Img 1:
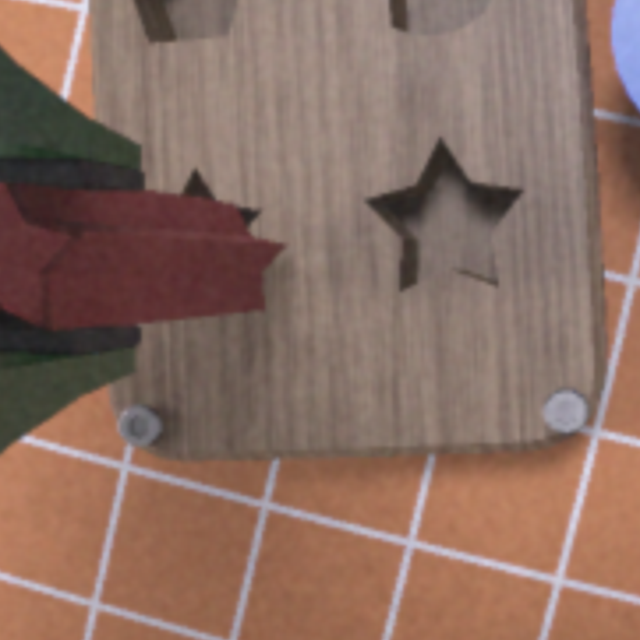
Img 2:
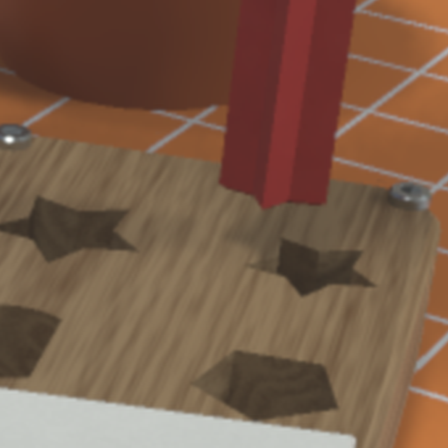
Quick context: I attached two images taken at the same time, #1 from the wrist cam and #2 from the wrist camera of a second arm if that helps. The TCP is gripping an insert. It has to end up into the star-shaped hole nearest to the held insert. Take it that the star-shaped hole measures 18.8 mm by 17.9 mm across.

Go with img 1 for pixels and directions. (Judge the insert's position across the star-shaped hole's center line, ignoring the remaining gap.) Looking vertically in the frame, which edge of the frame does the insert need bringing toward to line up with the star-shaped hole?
The top edge

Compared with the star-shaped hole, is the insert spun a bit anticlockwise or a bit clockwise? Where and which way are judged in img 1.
clockwise

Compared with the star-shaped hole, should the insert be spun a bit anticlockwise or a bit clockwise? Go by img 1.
anticlockwise

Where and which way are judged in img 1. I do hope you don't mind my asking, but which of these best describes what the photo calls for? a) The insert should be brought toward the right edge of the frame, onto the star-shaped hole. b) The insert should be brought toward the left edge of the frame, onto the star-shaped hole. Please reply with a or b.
b

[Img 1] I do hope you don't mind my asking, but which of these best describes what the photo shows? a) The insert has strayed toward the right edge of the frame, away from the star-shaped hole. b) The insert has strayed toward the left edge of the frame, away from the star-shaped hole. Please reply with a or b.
a

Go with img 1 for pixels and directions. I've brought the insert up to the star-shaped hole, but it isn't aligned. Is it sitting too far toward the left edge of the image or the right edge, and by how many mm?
The right edge, 7 mm
